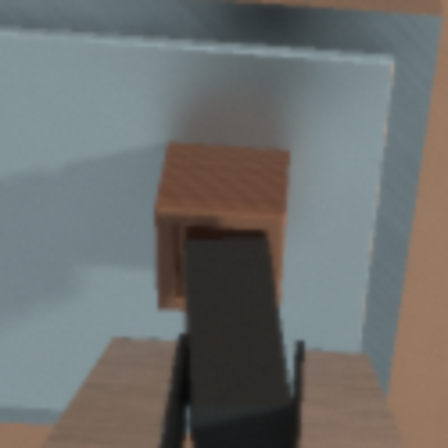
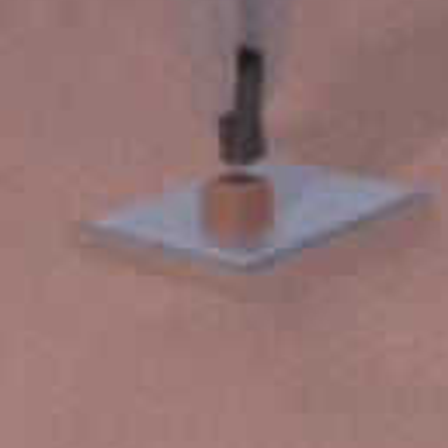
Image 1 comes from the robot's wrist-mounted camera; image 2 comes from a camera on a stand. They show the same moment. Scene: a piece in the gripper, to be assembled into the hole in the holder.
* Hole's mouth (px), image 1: (218, 266)
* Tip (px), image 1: (225, 273)
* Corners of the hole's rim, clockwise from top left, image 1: (173, 225), (265, 231), (262, 304), (174, 298)
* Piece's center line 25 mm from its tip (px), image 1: (239, 425)
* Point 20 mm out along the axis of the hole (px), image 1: (203, 376)
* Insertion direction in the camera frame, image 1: [0.03, -0.69, 0.72]
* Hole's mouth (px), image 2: (235, 178)
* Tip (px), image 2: (243, 159)
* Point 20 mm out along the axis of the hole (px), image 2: (235, 113)
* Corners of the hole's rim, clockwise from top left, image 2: (210, 180), (233, 171), (261, 177), (238, 186)
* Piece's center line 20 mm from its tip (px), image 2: (237, 96)
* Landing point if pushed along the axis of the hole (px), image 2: (243, 182)
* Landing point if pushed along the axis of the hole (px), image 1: (230, 238)
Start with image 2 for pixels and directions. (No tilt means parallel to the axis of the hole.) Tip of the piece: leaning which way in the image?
Right
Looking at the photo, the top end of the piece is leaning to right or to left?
left
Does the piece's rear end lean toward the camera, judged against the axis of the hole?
Yes
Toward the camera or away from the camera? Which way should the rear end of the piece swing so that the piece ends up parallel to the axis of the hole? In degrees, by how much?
Away, 6°
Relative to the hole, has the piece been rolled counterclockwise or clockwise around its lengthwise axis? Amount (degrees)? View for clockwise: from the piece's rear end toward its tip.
0°
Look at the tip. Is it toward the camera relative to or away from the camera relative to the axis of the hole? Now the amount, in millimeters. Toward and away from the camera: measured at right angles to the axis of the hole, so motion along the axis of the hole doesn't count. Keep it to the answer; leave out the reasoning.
Toward, 3.7 mm
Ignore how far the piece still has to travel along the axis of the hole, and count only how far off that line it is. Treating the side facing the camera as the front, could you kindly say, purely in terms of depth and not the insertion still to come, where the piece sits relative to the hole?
In front of it
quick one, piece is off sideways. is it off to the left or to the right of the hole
to the right
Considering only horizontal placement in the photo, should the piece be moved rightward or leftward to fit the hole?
It should be moved leftward.
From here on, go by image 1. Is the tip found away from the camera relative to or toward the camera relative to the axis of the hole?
Toward
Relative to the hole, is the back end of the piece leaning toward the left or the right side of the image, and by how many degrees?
Toward the right side, 8 degrees
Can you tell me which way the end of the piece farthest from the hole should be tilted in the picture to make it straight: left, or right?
Left
